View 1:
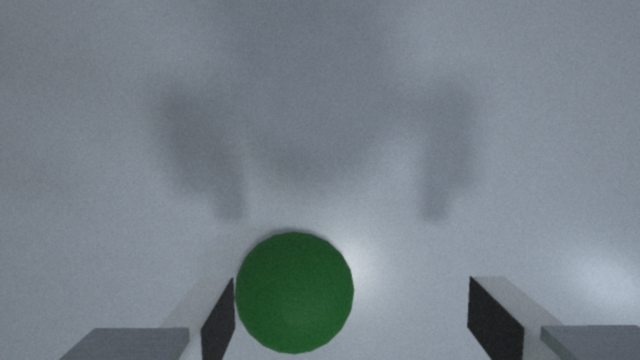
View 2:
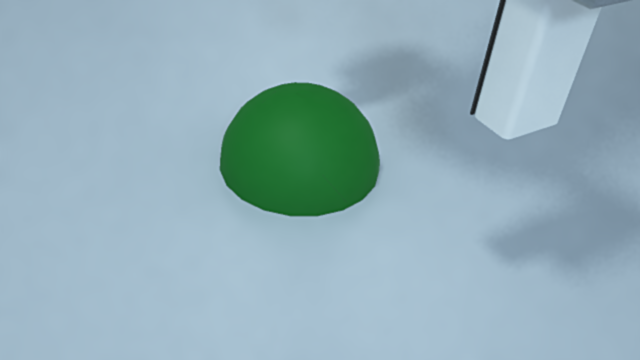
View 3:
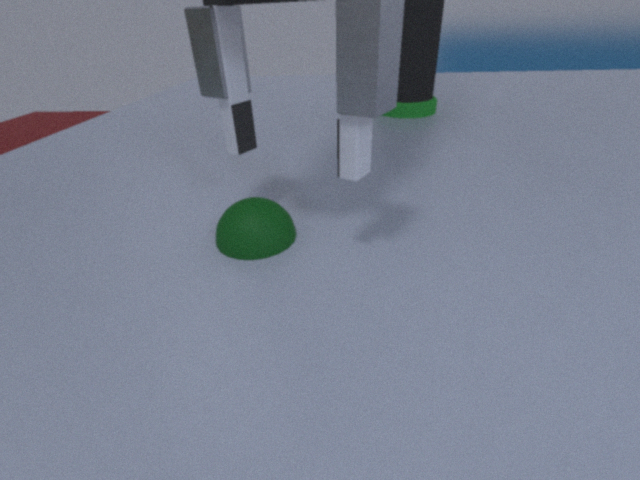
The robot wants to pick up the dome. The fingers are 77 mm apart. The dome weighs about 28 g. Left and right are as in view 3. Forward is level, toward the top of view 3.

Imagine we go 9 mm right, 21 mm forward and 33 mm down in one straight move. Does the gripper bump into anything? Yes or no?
No
